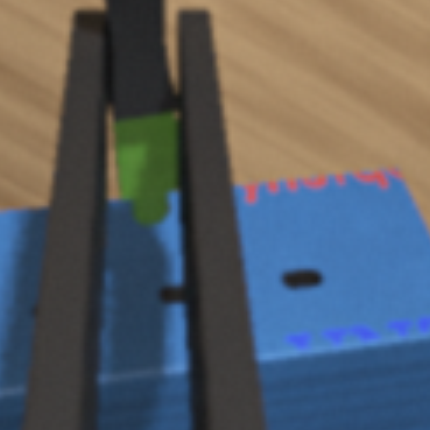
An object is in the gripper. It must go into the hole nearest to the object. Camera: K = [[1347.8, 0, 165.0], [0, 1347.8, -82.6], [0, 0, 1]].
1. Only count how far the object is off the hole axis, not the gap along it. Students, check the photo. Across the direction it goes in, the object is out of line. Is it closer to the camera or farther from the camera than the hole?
Closer

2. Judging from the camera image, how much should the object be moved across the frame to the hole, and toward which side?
4 mm toward the right

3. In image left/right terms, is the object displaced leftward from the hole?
Yes

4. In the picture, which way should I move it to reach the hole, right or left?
right

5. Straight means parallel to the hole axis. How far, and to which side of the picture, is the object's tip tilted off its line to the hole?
6° to the right
